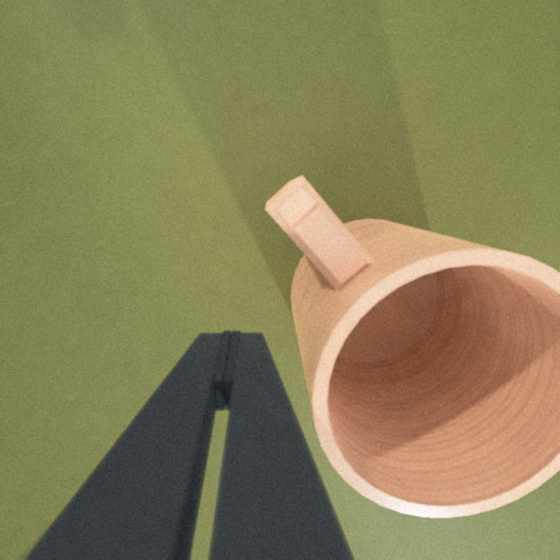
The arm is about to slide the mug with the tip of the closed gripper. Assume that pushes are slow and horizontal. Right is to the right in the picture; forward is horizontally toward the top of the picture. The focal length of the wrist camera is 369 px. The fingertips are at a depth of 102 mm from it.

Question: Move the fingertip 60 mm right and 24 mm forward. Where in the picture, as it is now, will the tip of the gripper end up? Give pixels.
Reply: [456, 257]

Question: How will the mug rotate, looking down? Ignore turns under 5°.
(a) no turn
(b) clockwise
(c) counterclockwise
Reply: b

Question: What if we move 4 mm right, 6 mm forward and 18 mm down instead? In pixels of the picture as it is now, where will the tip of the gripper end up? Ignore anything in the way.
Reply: [250, 303]

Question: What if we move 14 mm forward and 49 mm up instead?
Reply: [195, 398]

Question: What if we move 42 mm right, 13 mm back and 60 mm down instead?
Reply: [341, 317]

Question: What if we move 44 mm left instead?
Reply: [71, 346]

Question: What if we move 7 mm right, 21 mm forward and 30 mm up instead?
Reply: [253, 301]

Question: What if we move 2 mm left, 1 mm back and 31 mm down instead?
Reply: [234, 312]

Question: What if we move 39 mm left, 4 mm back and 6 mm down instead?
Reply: [100, 350]

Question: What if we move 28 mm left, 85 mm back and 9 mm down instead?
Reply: [162, 559]
